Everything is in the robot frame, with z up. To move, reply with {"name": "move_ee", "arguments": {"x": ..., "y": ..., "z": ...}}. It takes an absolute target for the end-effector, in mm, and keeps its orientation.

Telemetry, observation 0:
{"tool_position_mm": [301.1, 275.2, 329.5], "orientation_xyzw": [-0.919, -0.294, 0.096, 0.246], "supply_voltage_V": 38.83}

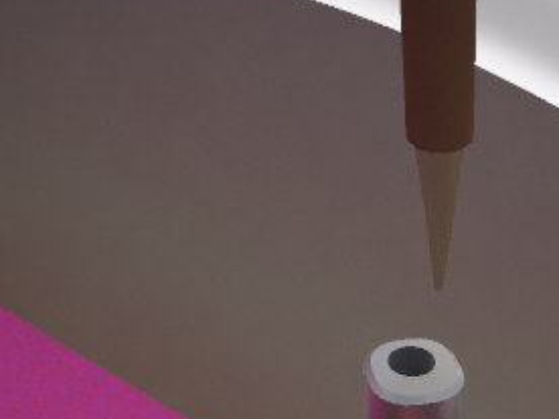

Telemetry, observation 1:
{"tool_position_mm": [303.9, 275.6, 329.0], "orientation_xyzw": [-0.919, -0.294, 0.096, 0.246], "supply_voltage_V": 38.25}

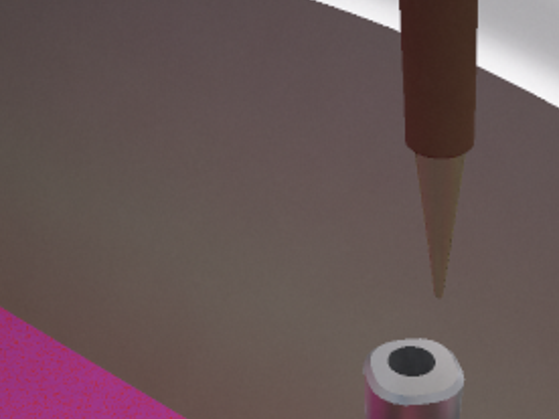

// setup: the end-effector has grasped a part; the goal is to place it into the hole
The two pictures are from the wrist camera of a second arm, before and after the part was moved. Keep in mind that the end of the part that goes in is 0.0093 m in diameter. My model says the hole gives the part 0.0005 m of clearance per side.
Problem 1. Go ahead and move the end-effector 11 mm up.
{"name": "move_ee", "arguments": {"x": 303.9, "y": 275.6, "z": 340.0}}
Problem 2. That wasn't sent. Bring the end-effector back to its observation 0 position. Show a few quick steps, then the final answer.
Now at [303.9, 275.6, 329.0]
Move by [-2.8, -0.4, 0.5]
x: 303.9 - 2.8 = 301.1
y: 275.6 - 0.4 = 275.2
z: 329.0 + 0.5 = 329.5
Answer: {"name": "move_ee", "arguments": {"x": 301.1, "y": 275.2, "z": 329.5}}
